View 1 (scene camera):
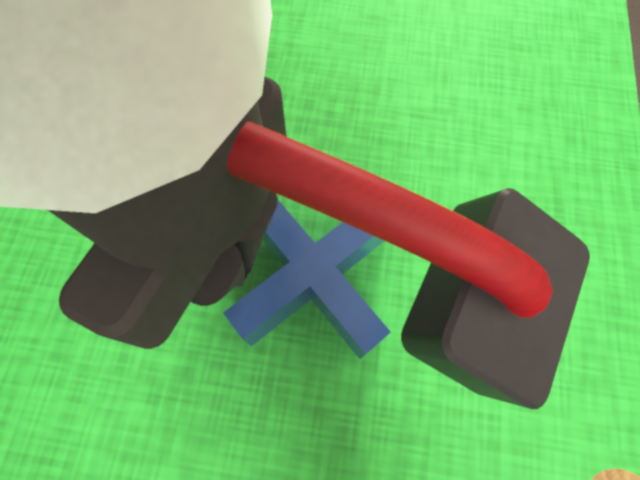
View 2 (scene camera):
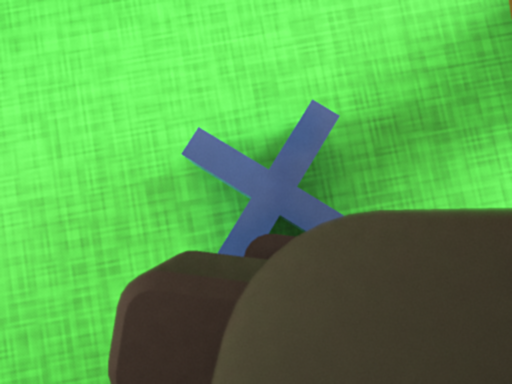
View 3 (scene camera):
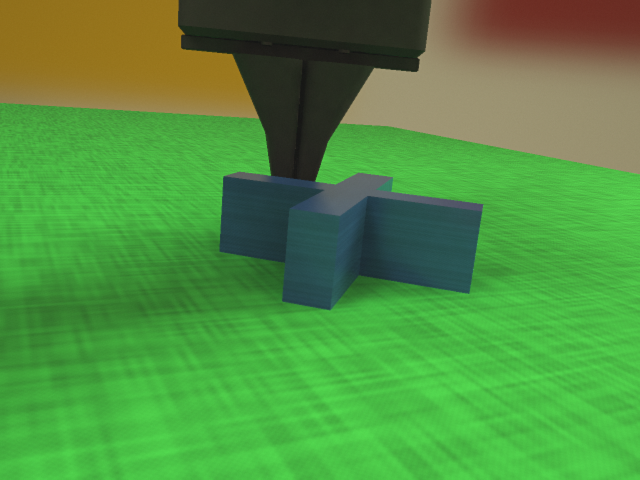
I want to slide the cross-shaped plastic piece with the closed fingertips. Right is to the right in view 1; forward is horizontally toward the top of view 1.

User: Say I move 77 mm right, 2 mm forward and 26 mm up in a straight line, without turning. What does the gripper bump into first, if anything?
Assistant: The cross-shaped plastic piece
